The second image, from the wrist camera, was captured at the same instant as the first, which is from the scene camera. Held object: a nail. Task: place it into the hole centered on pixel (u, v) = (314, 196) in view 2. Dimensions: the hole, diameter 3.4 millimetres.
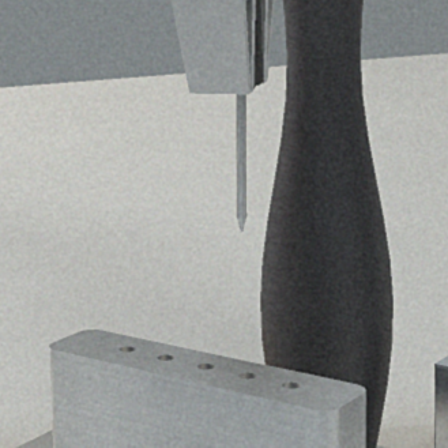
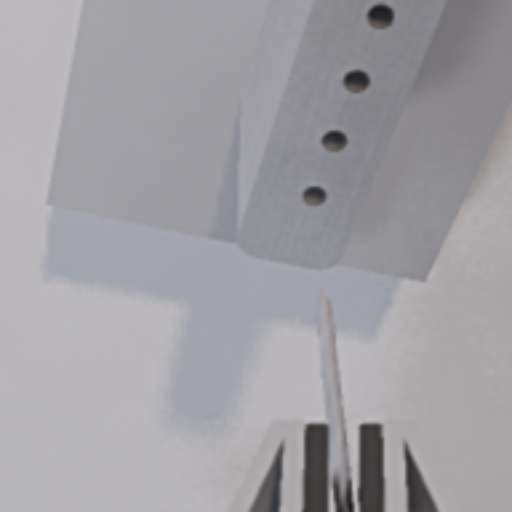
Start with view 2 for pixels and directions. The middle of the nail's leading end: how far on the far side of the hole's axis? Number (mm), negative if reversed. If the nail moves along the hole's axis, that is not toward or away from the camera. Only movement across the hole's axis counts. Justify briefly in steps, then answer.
View 2: leading end at [321, 288], hole at [314, 196]
View 1: leading end at [241, 232], hole at [291, 385]
Let g be the gap along the axis, d the offset away from view 2's camera, and s the offset to the right in view 2
s ≈ 0.4 mm
In view 2 it looks 10.3 mm out along the axis: 0.62 g + 0.79 d = 10.3
In view 1 it looks 27.1 mm out along the axis: 0.94 g - 0.07 d + 0.33 s = 27.1
Solving: g = 28.0 mm, d = -9.0 mm
Answer: -9.0

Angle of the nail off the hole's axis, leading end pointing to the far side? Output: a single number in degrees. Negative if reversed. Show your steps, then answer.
If it were straight, the nail would be seen about 42° from end-on
It's seen about 43° from end-on
Its tail end leans 43 - 42 = 1° to the far side, so its leading end points to the near side
Answer: -1

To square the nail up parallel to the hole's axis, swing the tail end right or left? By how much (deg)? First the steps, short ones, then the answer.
Leading end at [321, 288]
20 mm back along its center line: [335, 423]
If it were straight, that would be at [327, 422]
The difference has a component of 7.8 px right
At about 9.96 px/mm, that's 7.8 / 9.96 = 0.8 mm
Its tail end leans asin(0.8 / 20) = 2° that way, so its leading end points left
Answer: 2° left
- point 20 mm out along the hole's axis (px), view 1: [289, 278]
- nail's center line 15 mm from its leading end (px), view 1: [241, 150]
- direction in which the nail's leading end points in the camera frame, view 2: [-0.08, -0.69, 0.72]
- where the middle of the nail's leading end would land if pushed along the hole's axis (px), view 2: [315, 142]
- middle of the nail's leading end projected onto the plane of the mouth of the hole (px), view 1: [244, 380]
